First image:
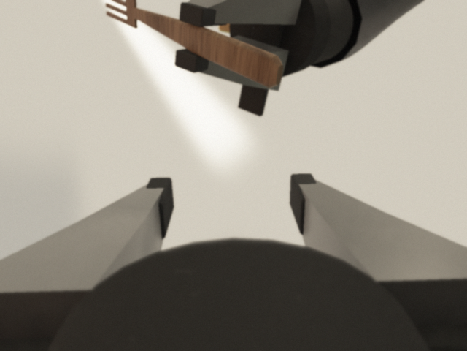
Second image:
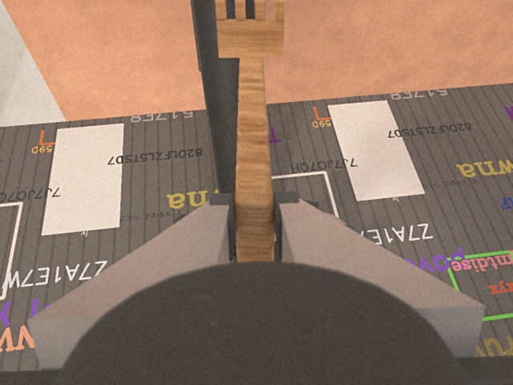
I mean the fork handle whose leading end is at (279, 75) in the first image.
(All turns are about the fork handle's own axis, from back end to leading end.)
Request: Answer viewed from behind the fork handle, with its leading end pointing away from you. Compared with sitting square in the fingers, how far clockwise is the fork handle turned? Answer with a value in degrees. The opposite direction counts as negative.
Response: 6
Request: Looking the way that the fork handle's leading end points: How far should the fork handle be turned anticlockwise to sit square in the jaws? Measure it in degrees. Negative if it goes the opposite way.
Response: 6
